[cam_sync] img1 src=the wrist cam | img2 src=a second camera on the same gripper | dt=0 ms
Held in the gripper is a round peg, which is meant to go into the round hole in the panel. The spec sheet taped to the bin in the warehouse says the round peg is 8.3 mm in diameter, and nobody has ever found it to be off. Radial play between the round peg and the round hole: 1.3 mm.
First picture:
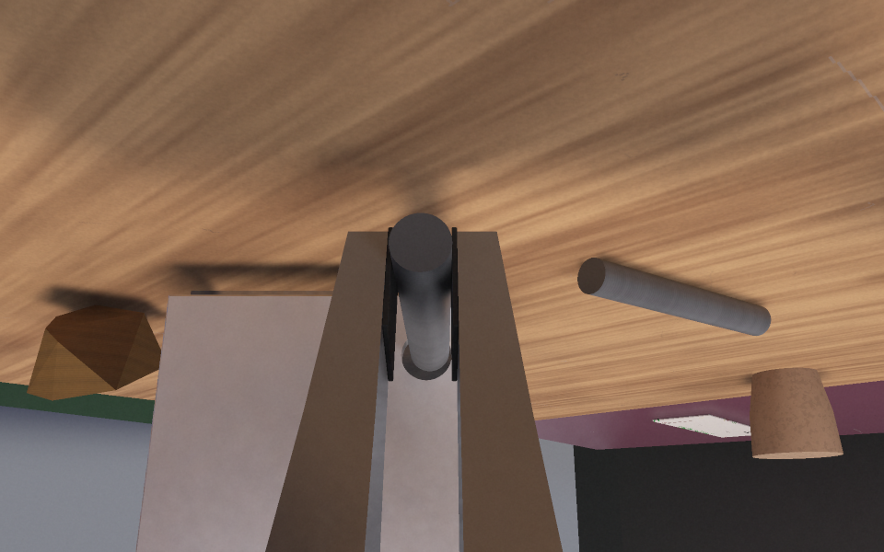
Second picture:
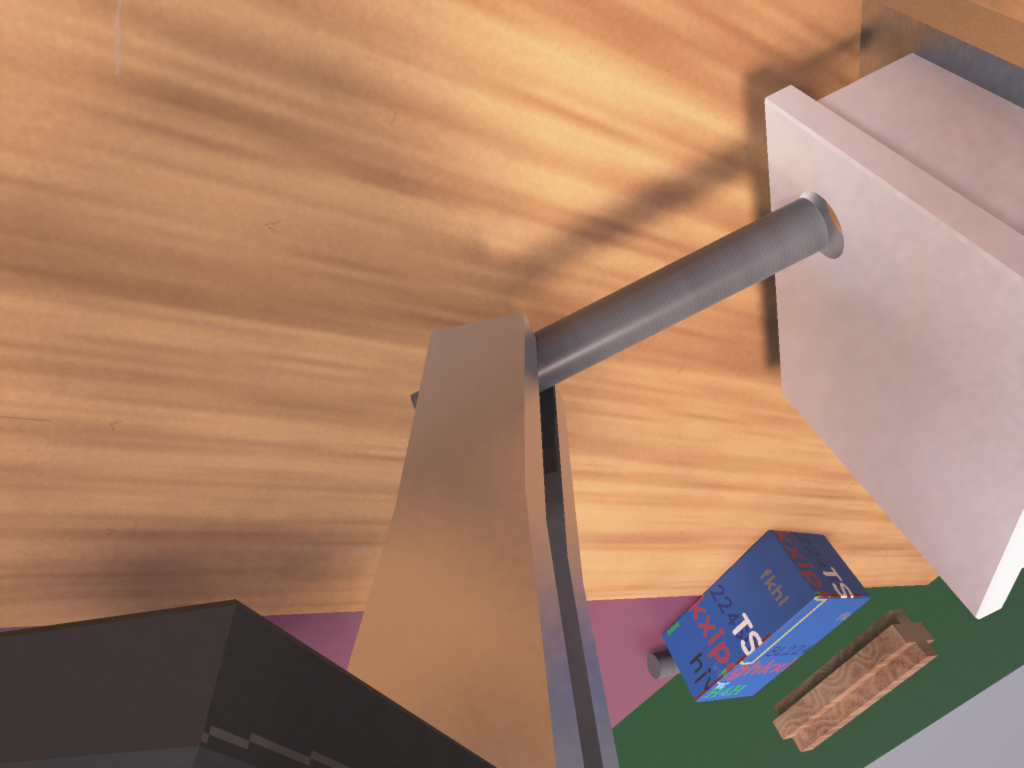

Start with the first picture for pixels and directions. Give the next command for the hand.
It's lined up and straight, so slide it straight in.
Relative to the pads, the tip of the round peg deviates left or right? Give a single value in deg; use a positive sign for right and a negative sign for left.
0
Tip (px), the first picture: (429, 351)
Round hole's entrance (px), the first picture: (426, 355)
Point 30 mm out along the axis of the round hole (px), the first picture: (422, 317)
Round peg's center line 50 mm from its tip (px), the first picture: (423, 276)
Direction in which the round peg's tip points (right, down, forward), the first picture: [0.00, 0.32, 0.95]
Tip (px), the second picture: (811, 223)
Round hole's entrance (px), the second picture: (820, 225)
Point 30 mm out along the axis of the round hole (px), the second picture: (639, 316)
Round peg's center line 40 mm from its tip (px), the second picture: (569, 346)
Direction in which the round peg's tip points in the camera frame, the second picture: [0.89, -0.45, 0.00]
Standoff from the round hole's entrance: 0.001 m
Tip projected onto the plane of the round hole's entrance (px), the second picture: (818, 219)
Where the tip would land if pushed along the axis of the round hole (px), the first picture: (429, 353)
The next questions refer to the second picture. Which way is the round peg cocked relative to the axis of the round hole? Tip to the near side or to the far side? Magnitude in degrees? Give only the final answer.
0°
